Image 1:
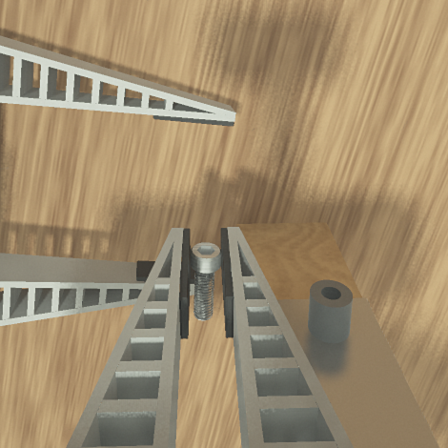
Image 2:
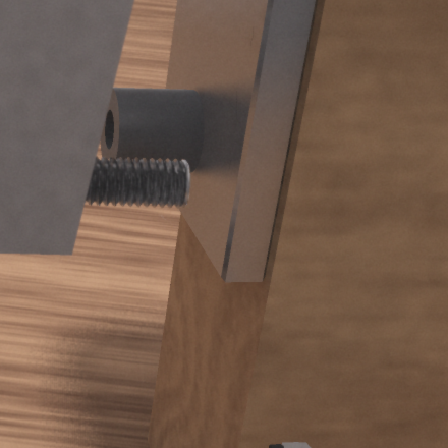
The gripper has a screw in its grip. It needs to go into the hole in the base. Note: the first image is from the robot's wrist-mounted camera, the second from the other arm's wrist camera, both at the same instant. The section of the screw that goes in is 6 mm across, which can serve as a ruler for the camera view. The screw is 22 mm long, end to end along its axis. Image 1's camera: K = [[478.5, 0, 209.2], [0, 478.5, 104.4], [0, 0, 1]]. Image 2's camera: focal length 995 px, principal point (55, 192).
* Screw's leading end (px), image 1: (203, 314)
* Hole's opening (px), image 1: (331, 293)
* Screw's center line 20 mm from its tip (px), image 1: (205, 257)
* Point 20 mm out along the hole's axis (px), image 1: (335, 238)
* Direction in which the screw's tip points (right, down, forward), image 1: [-0.04, 0.96, 0.29]
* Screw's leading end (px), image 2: (184, 183)
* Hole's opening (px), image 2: (109, 129)
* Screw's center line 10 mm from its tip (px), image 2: (102, 181)
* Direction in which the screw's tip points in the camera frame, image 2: [0.99, 0.03, 0.13]
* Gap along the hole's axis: 0.3 mm
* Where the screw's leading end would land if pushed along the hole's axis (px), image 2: (187, 183)
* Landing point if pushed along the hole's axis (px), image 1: (203, 315)

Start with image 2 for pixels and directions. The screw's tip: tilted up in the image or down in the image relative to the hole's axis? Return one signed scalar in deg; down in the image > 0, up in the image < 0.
+1

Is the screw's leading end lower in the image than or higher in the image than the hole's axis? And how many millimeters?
Lower, 7.3 mm

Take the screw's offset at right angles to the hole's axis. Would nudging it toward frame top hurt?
No

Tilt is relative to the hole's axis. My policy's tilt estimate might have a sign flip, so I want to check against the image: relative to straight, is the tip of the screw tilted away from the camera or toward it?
The tip is tilted toward the camera.

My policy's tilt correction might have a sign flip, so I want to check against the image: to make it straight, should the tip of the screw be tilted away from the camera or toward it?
The tip should be tilted away from the camera.

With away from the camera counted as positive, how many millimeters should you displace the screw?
41.6 mm

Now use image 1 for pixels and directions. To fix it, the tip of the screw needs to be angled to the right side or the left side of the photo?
It needs to be angled to the right side.

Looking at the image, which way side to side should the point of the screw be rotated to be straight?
Right
